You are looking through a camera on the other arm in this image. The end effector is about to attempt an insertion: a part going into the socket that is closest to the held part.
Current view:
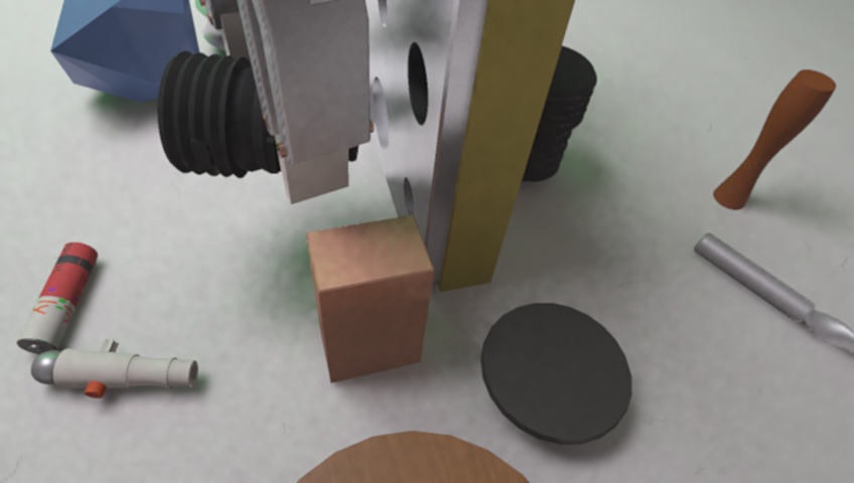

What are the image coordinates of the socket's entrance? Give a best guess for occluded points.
(417, 84)
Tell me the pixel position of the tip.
(358, 130)
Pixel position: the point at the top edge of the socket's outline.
(413, 44)
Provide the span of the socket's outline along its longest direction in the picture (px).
79
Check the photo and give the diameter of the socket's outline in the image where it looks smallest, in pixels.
18
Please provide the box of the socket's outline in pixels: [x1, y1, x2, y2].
[408, 44, 427, 123]
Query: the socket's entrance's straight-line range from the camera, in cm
21.2 cm
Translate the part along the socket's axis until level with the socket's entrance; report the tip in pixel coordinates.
(412, 124)
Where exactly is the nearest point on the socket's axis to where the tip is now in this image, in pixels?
(358, 90)
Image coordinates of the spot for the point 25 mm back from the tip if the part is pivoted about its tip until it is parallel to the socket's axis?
(294, 137)
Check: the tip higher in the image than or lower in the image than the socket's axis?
Lower
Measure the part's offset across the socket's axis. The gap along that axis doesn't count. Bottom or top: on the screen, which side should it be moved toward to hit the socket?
top
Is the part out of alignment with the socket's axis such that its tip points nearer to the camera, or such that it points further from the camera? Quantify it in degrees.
12° nearer
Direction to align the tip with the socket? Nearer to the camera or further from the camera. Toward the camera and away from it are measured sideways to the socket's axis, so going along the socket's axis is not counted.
Nearer
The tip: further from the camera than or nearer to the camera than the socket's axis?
Further
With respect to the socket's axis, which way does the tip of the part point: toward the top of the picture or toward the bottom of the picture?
Down
